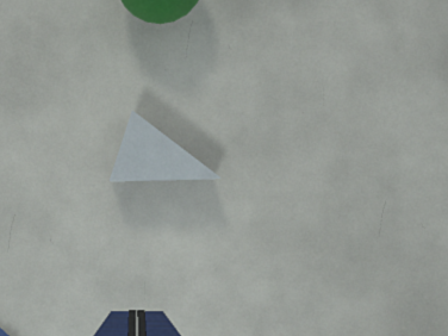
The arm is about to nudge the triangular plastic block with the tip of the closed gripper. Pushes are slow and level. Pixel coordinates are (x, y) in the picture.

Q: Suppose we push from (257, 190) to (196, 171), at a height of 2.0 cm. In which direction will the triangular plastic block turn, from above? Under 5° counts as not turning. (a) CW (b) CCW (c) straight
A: c
